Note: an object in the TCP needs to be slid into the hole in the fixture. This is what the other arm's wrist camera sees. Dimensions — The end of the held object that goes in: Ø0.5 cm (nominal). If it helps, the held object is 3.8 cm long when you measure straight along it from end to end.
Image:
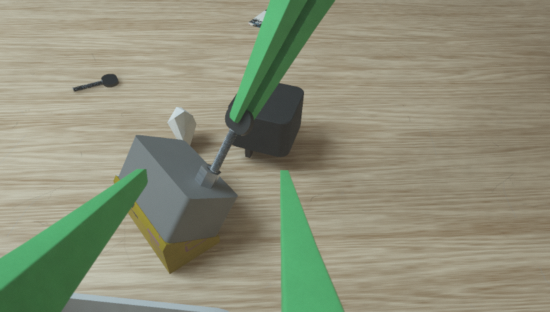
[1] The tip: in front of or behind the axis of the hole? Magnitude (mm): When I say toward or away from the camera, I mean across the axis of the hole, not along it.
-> 1.4 mm in front
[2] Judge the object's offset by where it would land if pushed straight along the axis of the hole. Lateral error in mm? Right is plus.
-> 1.5 mm
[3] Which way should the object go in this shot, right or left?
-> It should go left.
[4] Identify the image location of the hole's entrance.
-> [211, 169]
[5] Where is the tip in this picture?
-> [213, 170]
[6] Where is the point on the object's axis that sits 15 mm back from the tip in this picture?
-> [225, 146]
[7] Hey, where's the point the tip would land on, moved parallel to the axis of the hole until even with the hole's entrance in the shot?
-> [213, 171]
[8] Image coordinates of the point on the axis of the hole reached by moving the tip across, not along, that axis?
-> [211, 168]
